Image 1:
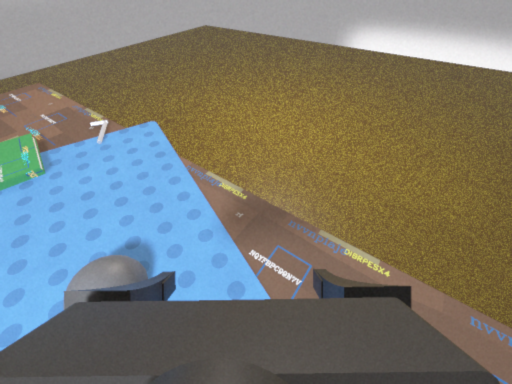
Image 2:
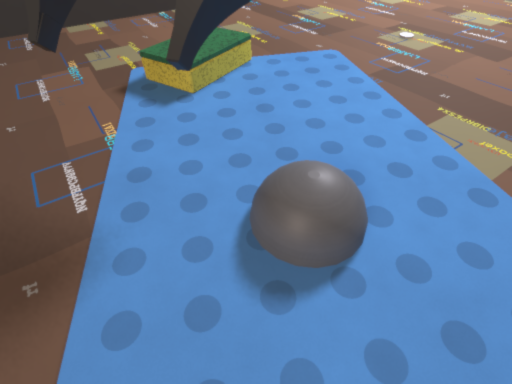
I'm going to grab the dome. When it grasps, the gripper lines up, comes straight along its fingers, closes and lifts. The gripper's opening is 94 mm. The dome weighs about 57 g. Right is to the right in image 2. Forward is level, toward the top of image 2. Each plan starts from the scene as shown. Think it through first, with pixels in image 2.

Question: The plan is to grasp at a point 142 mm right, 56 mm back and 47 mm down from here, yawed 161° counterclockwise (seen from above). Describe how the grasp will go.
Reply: Open fingertips: [277, 143] and [427, 209]
Their height above the table: 29 mm
Way in: clear.
The fingers overlap it by 16 mm from their tips.
They meet a corner or a slope.
That's too steep for friction to hold.
Answer: It slips out as the fingers close.

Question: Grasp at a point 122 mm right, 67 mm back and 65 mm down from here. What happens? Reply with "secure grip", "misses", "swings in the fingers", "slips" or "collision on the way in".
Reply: Open fingertips: [235, 189] and [390, 227]
Their height above the table: 11 mm
Way in: clear.
The fingers overlap it by 29 mm from their tips.
Width at the pads: 68 mm
Once gripped, the pads press on it about 15° from head-on.
Weight: about 57 g
Center of mass: [309, 202]
The pads can hold that.
Answer: secure grip
